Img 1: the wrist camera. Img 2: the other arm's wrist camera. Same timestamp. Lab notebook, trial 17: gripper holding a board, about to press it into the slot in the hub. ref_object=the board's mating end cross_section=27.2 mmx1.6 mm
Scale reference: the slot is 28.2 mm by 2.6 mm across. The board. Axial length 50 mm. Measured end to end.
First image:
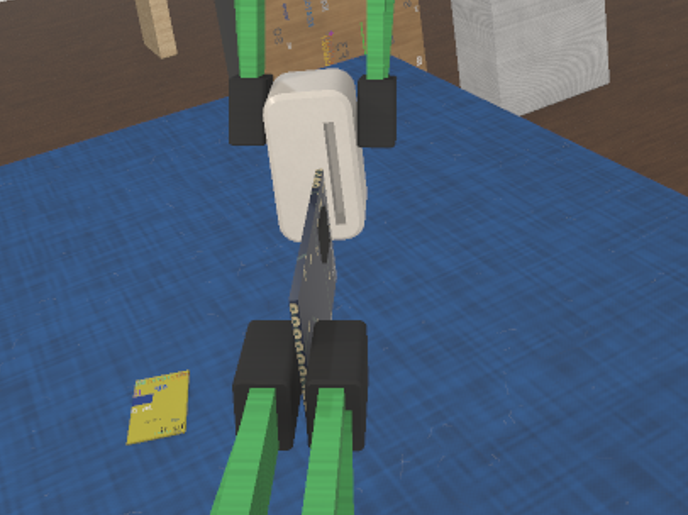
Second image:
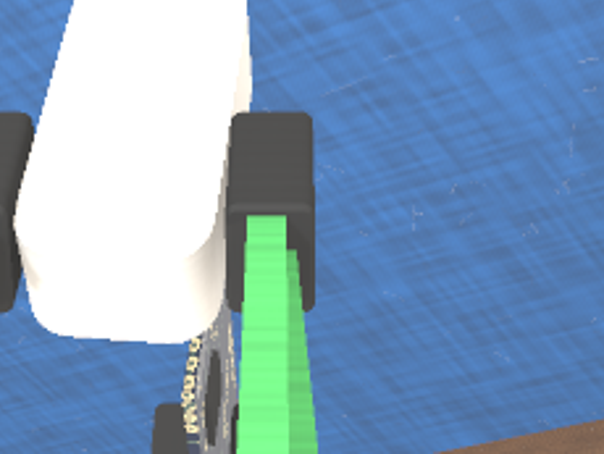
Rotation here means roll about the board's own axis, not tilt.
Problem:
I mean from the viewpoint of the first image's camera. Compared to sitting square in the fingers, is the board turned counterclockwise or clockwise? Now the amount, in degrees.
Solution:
4° counterclockwise

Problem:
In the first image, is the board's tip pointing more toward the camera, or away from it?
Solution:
away

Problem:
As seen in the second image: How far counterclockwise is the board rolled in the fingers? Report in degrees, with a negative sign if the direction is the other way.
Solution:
-4

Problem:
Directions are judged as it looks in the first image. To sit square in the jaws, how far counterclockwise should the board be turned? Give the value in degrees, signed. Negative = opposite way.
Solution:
-4
